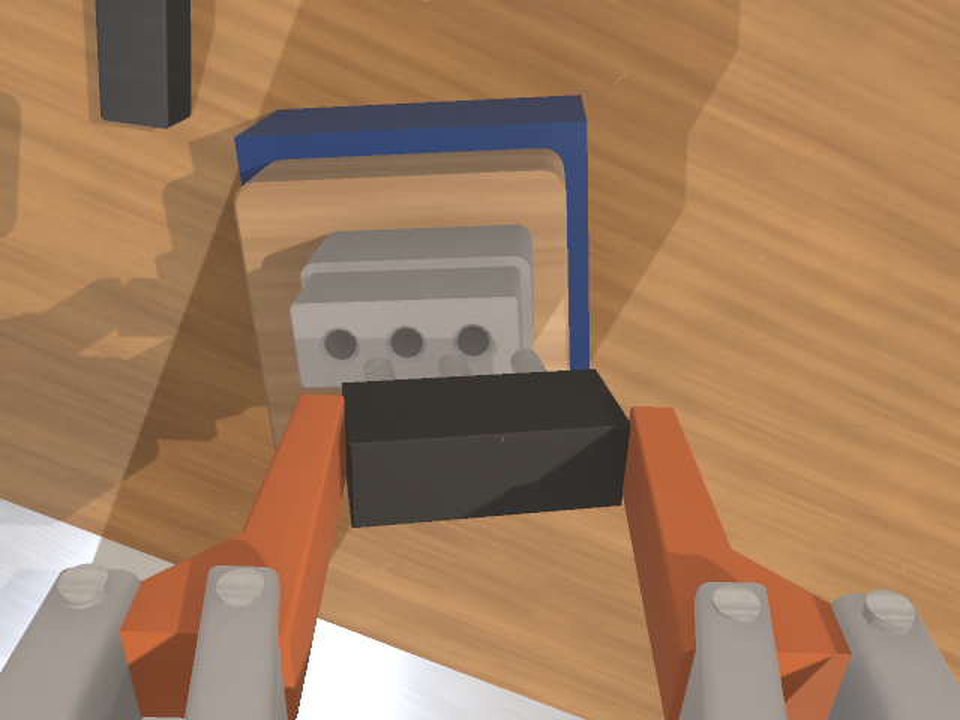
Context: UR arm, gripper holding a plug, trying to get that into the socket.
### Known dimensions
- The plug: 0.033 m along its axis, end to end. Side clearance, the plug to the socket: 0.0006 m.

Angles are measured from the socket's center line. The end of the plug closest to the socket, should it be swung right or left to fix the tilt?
It should be swung right.
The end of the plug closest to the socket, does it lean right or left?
It leans left.
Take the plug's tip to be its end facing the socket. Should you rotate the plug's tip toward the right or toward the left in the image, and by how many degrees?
Toward the right, 14.5°
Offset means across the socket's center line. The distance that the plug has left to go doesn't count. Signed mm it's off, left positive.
-8.5 mm
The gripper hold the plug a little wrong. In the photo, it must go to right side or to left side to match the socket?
Left side
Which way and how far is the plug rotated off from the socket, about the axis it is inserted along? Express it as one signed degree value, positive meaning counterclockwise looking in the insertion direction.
-5.2°
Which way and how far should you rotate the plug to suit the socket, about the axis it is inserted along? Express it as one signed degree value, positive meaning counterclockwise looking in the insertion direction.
+5.2°
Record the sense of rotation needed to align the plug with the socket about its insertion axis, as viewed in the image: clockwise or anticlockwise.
anticlockwise
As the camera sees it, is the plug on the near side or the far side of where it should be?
the near side
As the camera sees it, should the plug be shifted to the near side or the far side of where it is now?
the far side
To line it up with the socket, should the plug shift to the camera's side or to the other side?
the other side
